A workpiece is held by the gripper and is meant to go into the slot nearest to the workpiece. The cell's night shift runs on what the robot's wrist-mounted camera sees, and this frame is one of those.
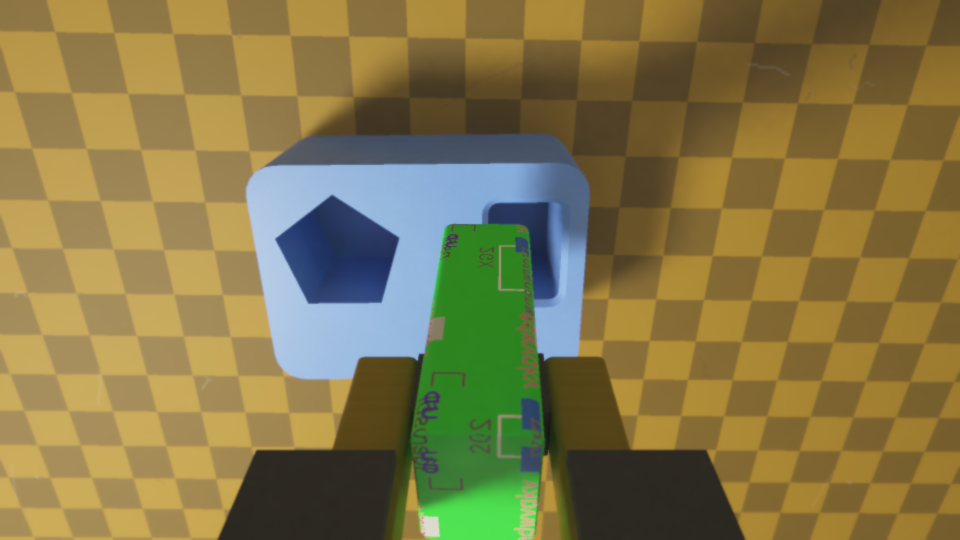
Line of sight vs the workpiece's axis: 36.0°
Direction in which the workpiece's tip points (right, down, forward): [0.03, -0.58, 0.81]
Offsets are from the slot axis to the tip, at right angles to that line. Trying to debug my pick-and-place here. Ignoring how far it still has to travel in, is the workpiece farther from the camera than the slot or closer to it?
Closer
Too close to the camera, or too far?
Too close.
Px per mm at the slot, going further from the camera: 3.0
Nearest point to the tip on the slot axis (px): [532, 292]
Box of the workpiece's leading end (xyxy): [444, 224, 527, 319]
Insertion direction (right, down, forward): [-0.01, -0.41, 0.91]
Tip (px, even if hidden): [485, 274]
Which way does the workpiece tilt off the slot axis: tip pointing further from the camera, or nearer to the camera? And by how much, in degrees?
Nearer, 10.9°
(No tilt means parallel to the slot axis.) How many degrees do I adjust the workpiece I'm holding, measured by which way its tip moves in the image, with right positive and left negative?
-3.5°
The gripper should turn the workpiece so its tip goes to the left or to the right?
So the tip goes to the left.
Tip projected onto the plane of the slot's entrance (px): [484, 239]
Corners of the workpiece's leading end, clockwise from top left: [444, 224], [527, 225], [522, 319], [448, 318]
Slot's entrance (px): [525, 255]
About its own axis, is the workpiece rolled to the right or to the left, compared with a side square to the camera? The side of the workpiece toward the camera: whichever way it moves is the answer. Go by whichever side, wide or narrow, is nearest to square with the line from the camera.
Left
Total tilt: 11.4°
